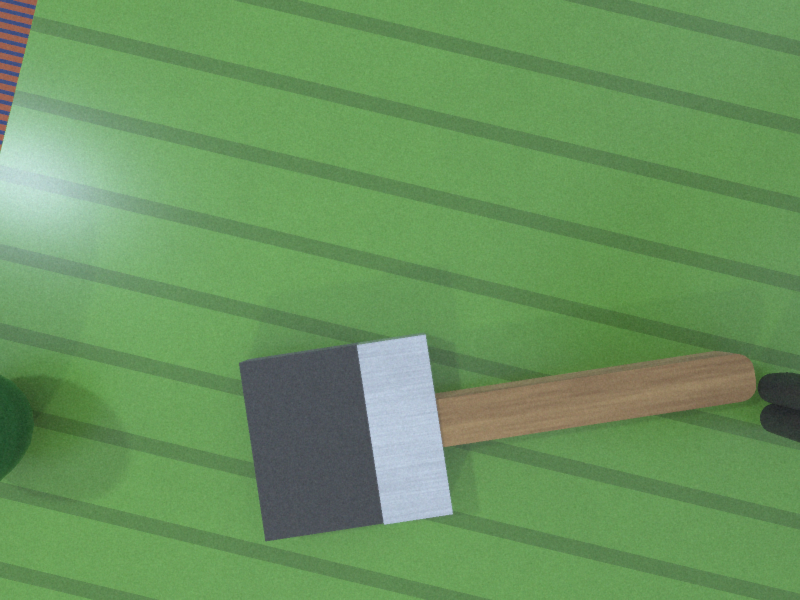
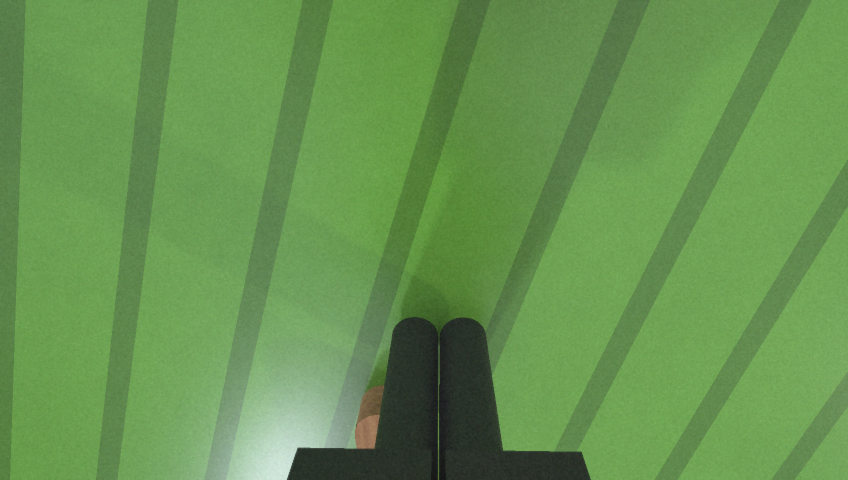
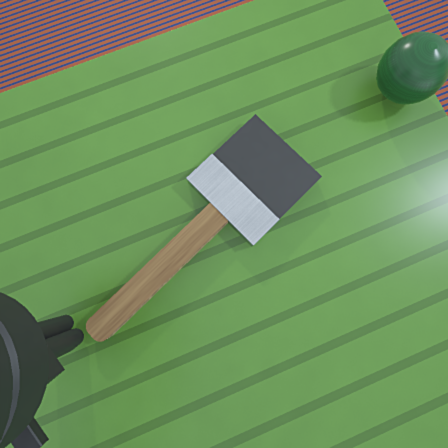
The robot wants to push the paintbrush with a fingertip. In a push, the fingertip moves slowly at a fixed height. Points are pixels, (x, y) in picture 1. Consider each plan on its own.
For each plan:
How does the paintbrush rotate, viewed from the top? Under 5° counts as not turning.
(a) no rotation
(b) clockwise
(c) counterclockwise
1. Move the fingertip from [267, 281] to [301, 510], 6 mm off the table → c
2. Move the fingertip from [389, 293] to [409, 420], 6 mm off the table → c
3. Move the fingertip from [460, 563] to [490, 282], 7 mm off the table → c
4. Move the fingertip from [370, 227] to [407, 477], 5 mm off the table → c
